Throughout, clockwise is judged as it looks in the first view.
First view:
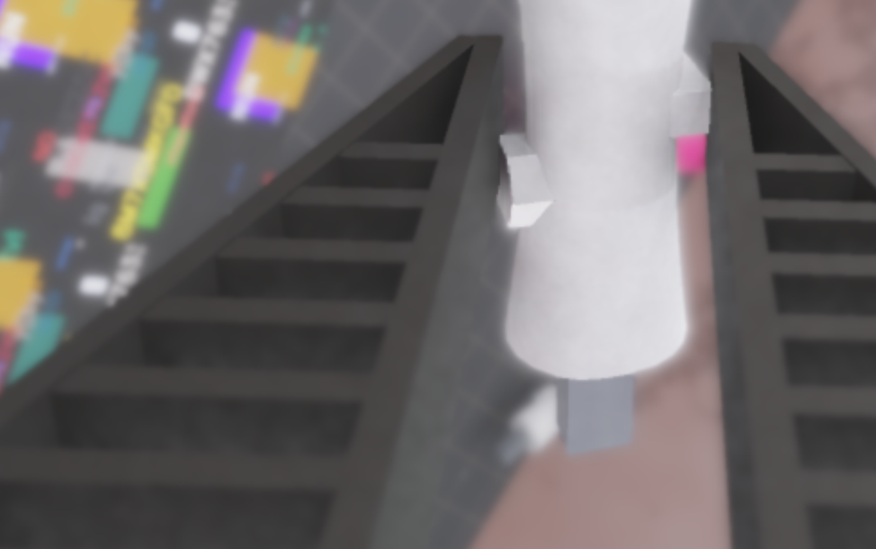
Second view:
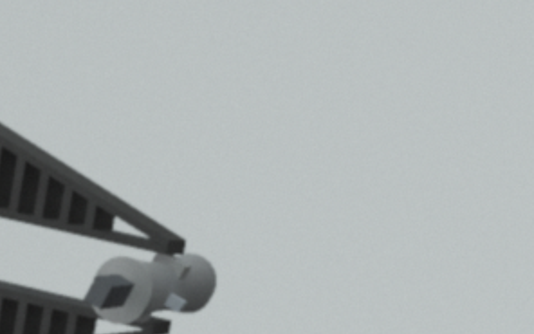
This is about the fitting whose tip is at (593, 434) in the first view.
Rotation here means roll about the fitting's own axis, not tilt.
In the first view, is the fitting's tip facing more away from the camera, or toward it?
away

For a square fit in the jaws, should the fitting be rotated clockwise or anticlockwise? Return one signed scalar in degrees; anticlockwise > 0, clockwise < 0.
-19

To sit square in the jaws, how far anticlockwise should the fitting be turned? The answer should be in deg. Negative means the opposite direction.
-19
